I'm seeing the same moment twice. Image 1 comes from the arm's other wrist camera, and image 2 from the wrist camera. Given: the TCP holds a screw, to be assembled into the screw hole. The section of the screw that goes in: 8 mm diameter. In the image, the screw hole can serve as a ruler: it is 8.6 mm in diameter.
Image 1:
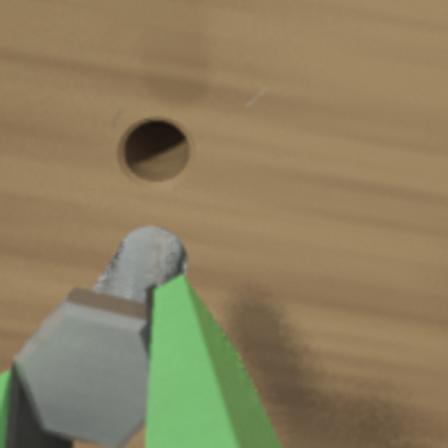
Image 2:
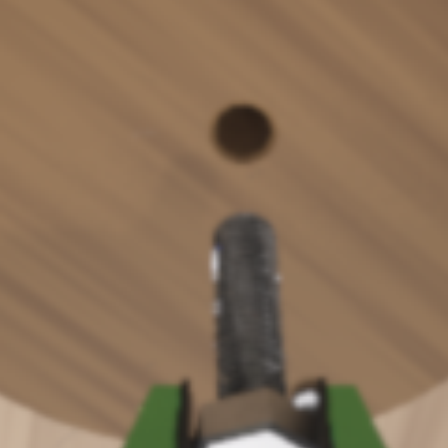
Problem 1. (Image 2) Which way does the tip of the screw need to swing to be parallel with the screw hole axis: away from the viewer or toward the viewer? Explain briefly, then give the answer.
Tip at (244,235)
30 mm back along its center line: (252,416)
If it were straight, that would be at (245,371)
The difference has a component of 48.7 px away from the viewer
At about 7.71 px/mm, that's 48.7 / 7.71 = 6.3 mm
Its tail end leans asin(6.3 / 30) = 12° that way, so its tip points toward the viewer
Answer: away

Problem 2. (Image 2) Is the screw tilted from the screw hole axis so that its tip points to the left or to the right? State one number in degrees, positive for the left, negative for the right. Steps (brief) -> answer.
Tip at (244,235)
30 mm back along its center line: (252,416)
If it were straight, that would be at (245,371)
The difference has a component of 6.8 px to the right
At about 9.46 px/mm, that's 6.8 / 9.46 = 0.7 mm
Its tail end leans asin(0.7 / 30) = 1° that way, so its tip points to the left
Answer: 1
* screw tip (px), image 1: (153,259)
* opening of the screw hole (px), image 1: (156,153)
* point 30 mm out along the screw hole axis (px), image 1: (154,256)
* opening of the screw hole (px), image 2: (242,132)
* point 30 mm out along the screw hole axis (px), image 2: (244,228)
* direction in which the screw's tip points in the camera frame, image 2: [-0.02, -0.73, 0.69]
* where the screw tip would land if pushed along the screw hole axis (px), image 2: (243,134)
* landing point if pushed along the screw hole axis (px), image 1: (155,152)

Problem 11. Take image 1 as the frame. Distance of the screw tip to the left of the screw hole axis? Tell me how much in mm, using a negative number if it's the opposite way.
0.2
